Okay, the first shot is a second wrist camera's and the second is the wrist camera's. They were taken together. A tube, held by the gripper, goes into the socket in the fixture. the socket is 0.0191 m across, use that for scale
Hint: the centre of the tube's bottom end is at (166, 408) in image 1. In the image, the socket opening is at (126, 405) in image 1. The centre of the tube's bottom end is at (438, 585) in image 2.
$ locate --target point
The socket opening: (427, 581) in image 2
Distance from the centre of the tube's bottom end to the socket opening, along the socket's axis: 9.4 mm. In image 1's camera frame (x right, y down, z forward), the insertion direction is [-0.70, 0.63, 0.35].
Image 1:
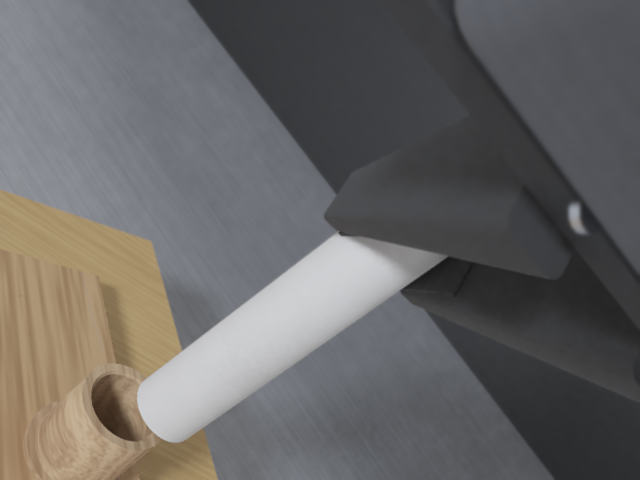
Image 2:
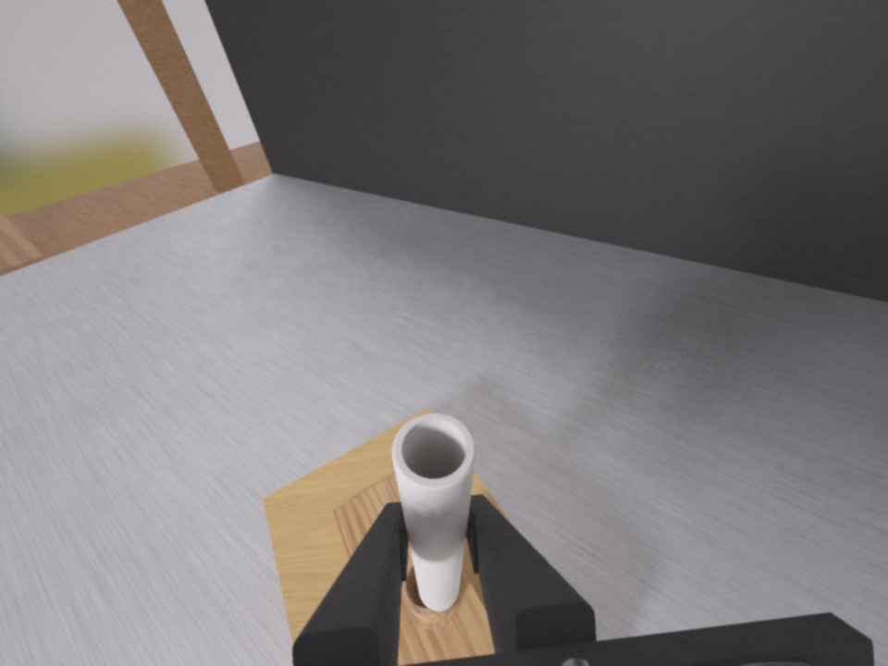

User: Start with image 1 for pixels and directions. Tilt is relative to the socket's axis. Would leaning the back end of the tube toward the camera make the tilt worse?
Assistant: No

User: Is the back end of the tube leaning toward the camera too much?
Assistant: No

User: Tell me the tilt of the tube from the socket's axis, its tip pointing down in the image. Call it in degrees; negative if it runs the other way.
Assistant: -4

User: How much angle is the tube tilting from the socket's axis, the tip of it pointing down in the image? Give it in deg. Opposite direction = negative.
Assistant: -4
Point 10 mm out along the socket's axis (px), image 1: (150, 383)
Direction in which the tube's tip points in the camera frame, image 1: [-0.75, 0.58, 0.32]
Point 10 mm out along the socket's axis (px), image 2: (424, 575)
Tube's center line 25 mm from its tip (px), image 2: (438, 569)
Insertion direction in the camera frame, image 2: [0.08, 0.74, 0.67]
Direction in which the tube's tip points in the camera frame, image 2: [0.00, 0.74, 0.67]
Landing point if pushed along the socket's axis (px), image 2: (440, 590)
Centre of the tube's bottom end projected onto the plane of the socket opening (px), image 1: (143, 428)
